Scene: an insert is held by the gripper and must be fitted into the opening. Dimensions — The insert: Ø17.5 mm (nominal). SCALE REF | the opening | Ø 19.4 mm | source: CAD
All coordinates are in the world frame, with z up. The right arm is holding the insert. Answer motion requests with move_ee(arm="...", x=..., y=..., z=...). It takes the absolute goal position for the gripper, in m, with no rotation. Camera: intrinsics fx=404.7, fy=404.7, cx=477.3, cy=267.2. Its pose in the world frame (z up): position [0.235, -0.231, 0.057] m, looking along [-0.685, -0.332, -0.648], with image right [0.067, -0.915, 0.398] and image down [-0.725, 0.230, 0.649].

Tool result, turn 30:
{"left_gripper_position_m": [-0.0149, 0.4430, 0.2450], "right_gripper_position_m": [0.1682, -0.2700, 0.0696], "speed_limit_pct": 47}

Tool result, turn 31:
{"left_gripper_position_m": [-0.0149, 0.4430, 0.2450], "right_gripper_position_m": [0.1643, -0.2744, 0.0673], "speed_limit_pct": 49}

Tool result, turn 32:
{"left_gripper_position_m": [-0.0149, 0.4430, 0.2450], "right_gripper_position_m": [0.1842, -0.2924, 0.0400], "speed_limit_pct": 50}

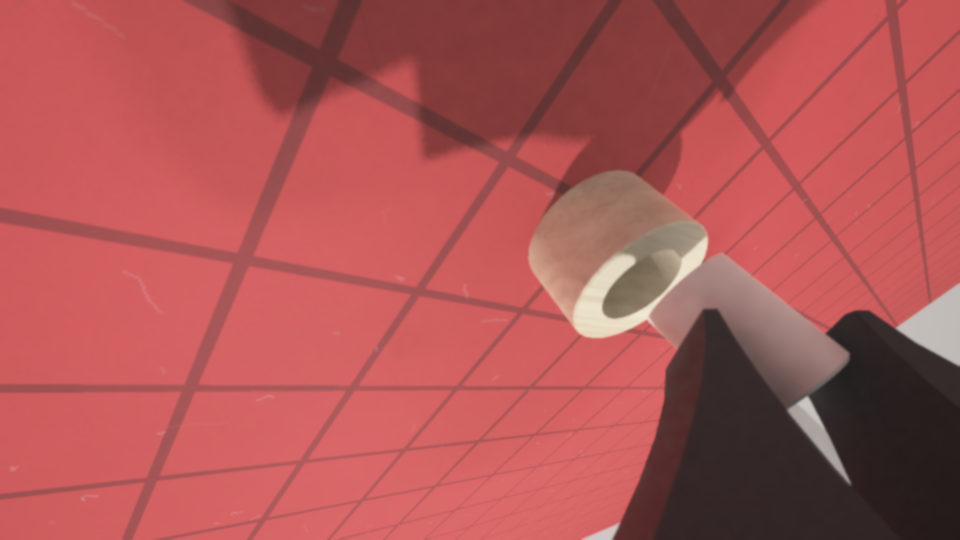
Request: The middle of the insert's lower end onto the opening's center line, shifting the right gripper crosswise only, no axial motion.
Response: move_ee(arm="right", x=0.1772, y=-0.2921, z=0.0400)
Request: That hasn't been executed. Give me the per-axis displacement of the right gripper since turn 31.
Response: [0.0199, -0.0180, -0.0273]
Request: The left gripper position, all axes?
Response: [-0.0149, 0.4430, 0.2450]
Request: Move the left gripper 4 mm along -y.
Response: move_ee(arm="left", x=-0.0149, y=0.4390, z=0.2450)
